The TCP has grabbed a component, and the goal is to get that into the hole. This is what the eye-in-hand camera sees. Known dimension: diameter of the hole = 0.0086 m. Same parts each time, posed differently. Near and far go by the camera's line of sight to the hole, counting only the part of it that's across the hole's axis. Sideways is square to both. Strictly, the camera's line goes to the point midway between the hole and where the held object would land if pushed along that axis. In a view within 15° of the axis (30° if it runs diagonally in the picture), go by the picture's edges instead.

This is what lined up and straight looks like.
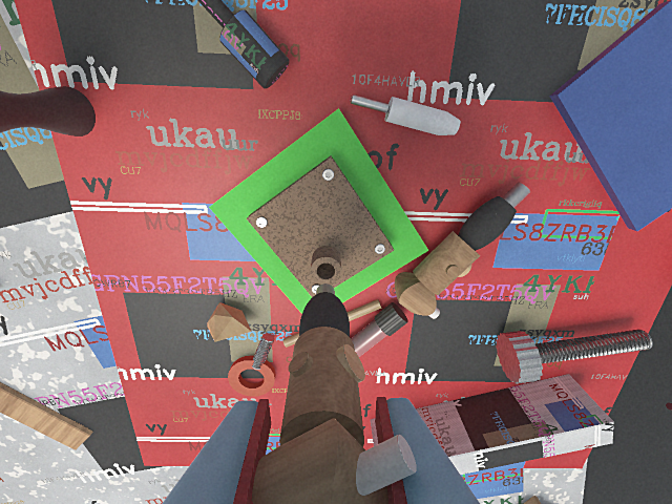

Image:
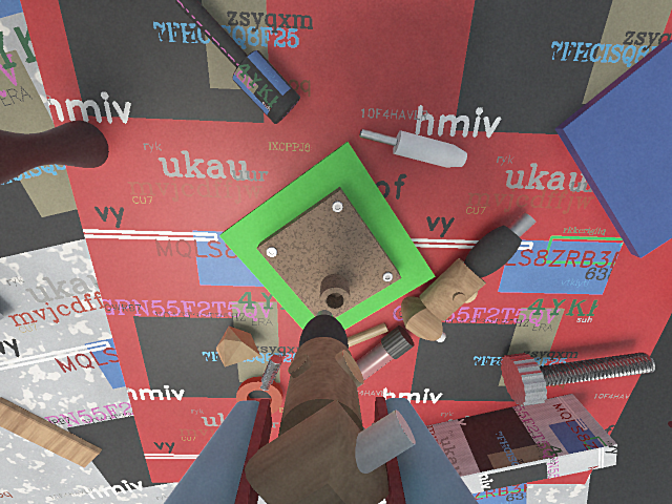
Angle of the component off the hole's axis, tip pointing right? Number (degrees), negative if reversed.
0
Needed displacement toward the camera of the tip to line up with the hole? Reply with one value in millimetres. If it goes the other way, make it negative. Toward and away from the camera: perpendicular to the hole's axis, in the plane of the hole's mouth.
-2.2
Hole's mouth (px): [335, 301]
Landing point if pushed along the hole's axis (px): [324, 297]

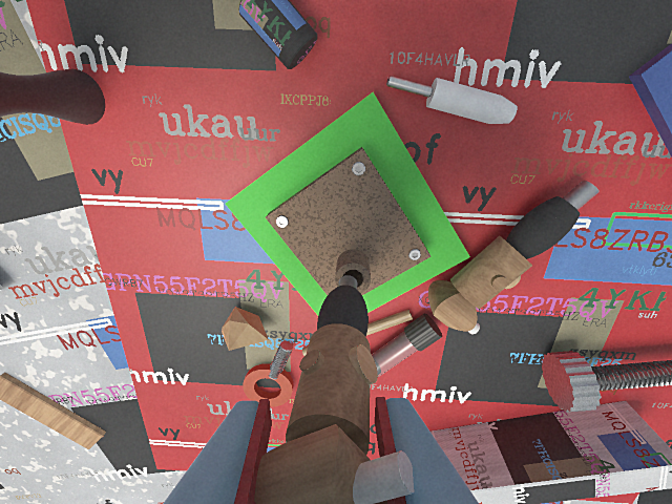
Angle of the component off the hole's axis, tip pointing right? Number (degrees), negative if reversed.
3
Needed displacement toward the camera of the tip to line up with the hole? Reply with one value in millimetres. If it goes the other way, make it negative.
0.9
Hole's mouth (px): [352, 279]
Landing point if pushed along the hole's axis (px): [348, 281]

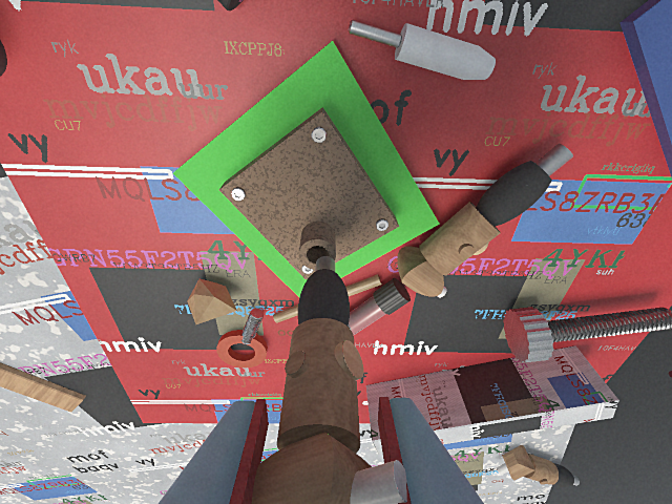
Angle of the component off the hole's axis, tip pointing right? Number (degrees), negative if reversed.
1
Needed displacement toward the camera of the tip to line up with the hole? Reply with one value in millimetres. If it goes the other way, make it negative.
2.7
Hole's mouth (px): [317, 255]
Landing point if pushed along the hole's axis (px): [325, 261]

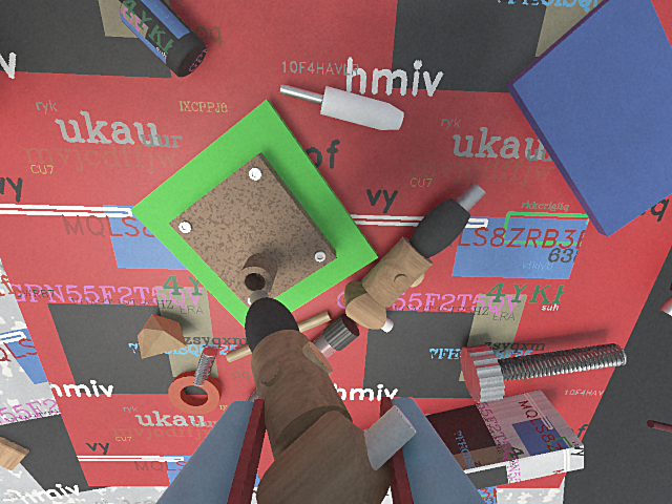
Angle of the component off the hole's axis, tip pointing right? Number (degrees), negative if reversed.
-20
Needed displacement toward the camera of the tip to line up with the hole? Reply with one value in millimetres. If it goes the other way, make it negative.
1.5
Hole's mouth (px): [254, 282]
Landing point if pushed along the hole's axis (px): [262, 288]
